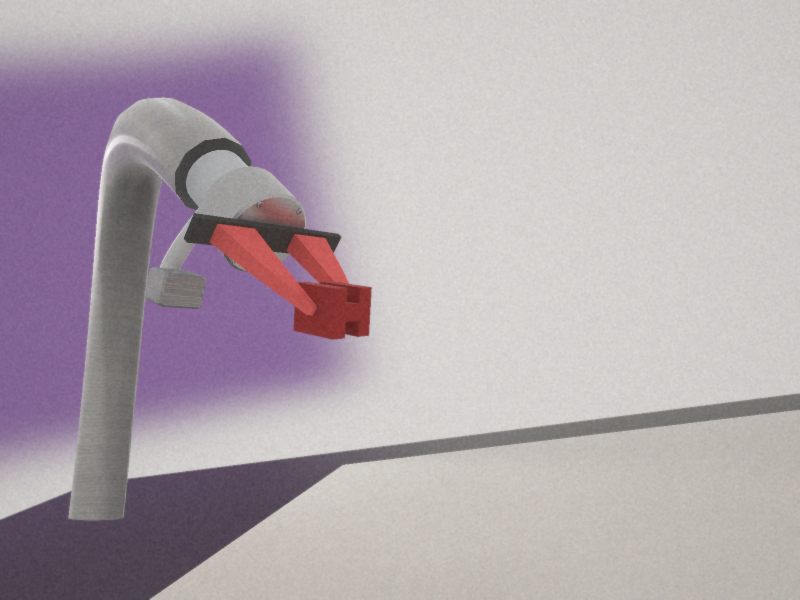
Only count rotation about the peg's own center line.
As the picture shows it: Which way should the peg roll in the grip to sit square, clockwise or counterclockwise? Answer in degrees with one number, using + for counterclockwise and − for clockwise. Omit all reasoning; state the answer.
-4
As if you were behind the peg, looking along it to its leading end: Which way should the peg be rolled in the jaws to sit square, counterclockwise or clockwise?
counterclockwise
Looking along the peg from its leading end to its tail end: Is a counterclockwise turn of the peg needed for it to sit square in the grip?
no
